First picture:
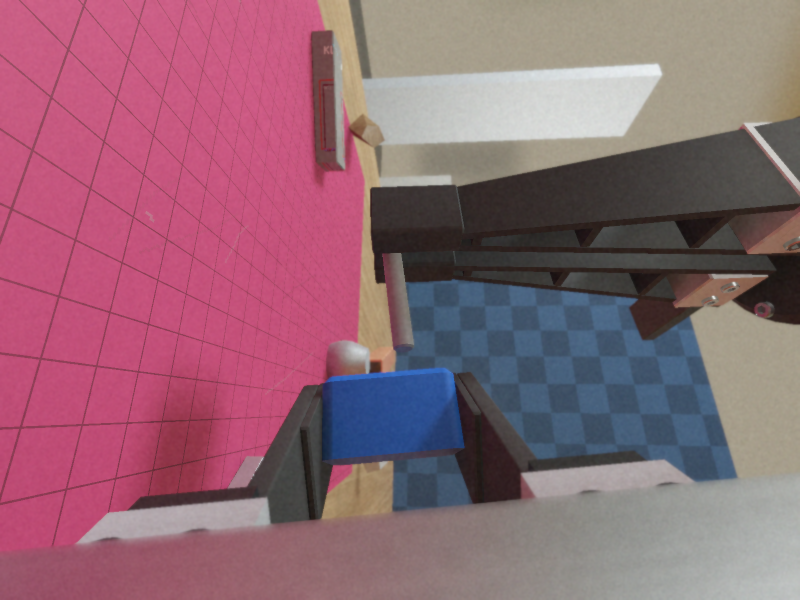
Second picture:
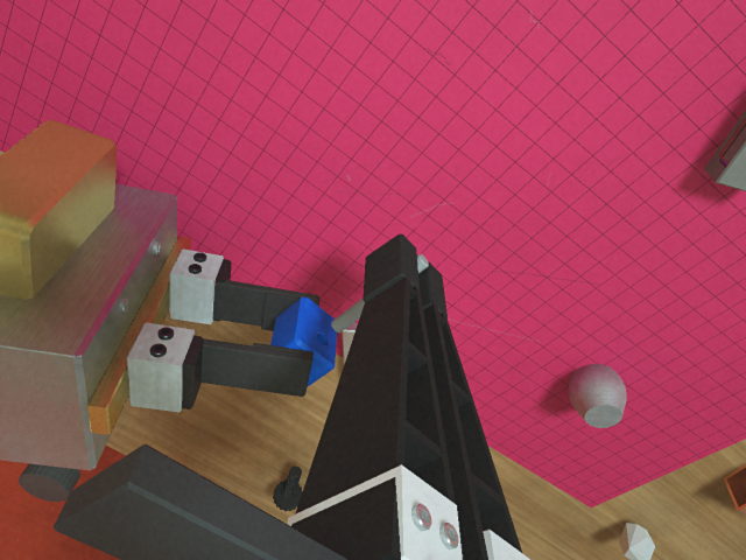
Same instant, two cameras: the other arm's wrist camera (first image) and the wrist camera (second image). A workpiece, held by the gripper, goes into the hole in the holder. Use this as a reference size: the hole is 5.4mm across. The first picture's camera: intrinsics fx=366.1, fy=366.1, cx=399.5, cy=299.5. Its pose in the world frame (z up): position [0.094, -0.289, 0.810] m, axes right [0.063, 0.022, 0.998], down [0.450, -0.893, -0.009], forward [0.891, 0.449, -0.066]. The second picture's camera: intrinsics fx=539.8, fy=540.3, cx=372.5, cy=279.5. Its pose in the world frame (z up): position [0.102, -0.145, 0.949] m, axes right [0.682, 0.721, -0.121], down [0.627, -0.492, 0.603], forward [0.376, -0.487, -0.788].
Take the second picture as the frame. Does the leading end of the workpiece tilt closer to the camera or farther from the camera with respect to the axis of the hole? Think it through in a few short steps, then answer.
Leading end at (335, 327)
30 mm back along its center line: (396, 281)
If it were straight, that would be at (396, 282)
The difference has a component of 0.9 px farther from the camera
At about 1.07 px/mm, that's 0.9 / 1.07 = 0.8 mm
Its rear end leans asin(0.8 / 30) = 2° that way, so its leading end points closer to the camera
=> Closer

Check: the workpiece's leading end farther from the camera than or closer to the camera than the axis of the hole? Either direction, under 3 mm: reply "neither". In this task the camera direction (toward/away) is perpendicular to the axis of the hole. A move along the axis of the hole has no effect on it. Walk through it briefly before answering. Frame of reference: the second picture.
The second picture: leading end at (335, 327), hole at (322, 338)
The first picture: leading end at (403, 349), hole at (404, 383)
Let g be the gap along the axis, d the offset away from the second picture's camera, and s the offset downward in the second picture
s ≈ -0.5 mm
In the second picture it looks 6.3 mm out along the axis: 0.85 g + 0.52 d = 6.3
In the first picture it looks 0.6 mm across the axis (right is positive): -0.88 d + 0.47 s = 0.6
Solving: g = 8.0 mm, d = -0.9 mm
=> neither
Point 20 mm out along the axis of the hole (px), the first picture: (397, 306)
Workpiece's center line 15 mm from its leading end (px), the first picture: (397, 295)
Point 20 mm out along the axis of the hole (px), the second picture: (360, 310)
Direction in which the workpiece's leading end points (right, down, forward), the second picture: [-0.73, 0.57, 0.38]
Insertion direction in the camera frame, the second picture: [-0.73, 0.55, 0.40]
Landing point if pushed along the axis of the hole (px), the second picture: (320, 338)
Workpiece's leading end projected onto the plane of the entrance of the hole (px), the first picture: (407, 381)
